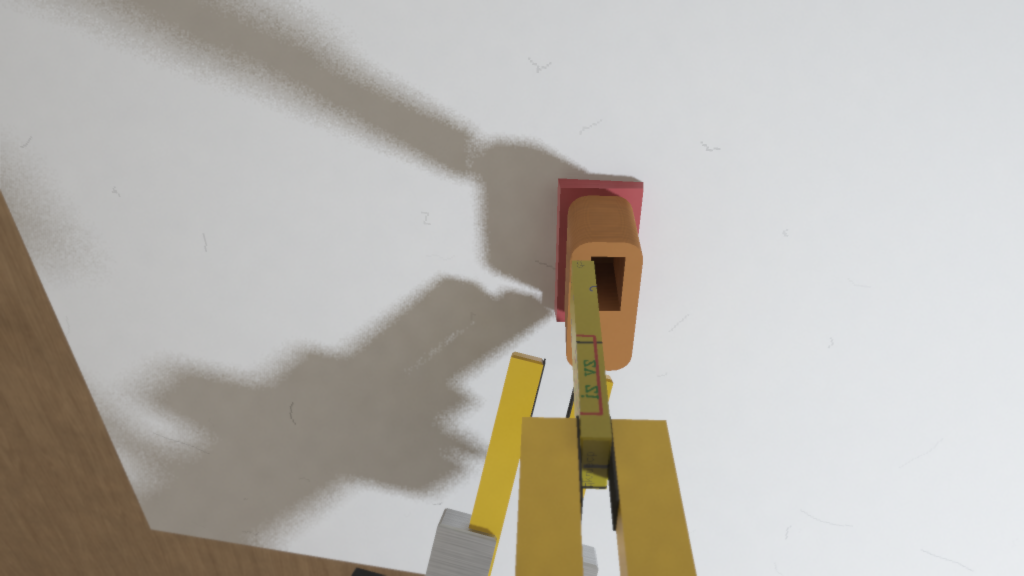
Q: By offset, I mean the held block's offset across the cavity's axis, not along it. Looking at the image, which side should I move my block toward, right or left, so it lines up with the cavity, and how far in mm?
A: Right, 7.5 mm

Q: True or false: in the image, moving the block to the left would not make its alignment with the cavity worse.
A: False

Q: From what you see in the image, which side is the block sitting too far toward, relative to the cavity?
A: The left

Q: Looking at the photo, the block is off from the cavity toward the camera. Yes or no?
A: Yes

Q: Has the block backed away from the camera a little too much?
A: No

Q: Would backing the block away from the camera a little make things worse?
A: No
